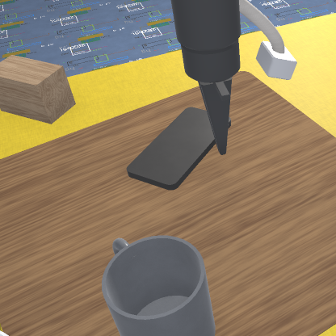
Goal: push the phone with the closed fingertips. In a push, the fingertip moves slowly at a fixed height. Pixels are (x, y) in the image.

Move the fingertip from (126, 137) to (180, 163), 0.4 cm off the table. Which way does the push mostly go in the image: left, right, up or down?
right

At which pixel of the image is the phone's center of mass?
(181, 145)

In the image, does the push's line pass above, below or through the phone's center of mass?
Below it

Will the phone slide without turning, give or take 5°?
No
